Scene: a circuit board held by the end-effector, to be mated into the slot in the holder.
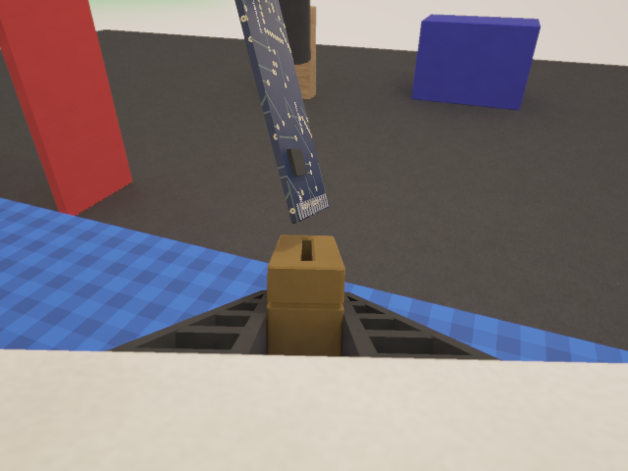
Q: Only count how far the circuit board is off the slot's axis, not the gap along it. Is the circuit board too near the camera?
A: No

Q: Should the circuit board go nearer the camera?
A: Yes

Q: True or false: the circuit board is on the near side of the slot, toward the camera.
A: False

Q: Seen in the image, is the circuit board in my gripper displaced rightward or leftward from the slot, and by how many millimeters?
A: Rightward, 1.3 mm

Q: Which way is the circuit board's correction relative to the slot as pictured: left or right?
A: Left

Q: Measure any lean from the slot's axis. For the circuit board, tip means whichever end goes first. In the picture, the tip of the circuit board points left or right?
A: right

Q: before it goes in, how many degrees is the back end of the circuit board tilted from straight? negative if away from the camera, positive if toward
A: -2°

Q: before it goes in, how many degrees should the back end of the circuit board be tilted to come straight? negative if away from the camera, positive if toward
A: +2°
